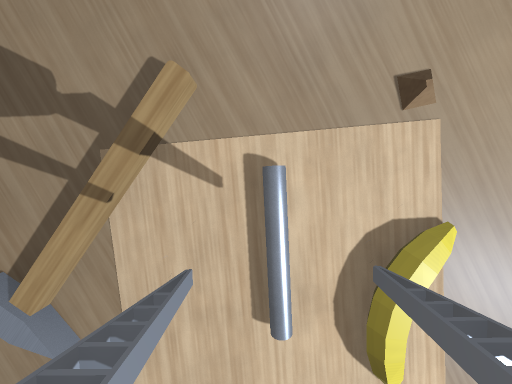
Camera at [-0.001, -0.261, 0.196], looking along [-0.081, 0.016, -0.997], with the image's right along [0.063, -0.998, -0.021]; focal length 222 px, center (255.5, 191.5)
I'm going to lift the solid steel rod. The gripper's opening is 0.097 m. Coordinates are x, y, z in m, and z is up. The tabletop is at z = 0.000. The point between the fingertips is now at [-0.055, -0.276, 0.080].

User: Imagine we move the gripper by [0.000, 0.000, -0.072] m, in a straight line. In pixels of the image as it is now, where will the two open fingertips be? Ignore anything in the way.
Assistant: [218, 238] and [330, 236]

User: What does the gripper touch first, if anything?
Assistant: Nothing

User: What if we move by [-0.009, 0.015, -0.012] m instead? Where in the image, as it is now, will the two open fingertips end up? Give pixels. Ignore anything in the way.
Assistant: [173, 281] and [336, 278]

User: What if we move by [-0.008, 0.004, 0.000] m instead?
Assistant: [184, 290] and [363, 287]
